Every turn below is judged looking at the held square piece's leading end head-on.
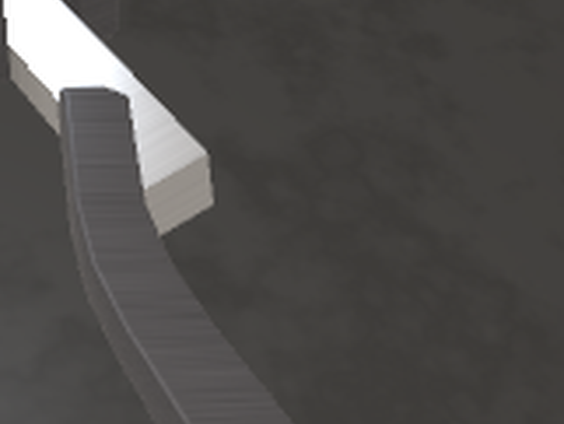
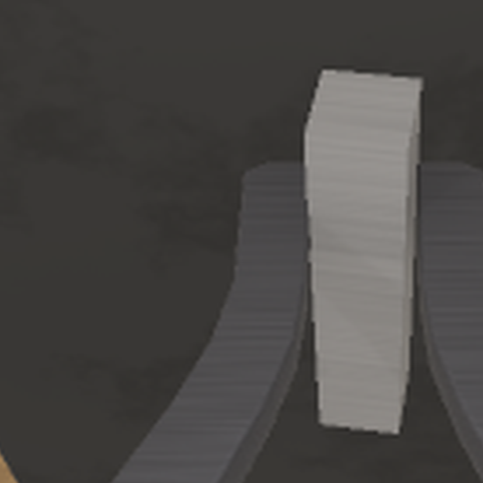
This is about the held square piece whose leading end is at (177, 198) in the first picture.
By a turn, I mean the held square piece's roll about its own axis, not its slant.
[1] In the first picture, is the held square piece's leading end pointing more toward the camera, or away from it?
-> toward
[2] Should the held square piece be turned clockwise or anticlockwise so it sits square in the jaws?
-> clockwise
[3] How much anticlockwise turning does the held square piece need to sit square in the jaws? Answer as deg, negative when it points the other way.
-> -8
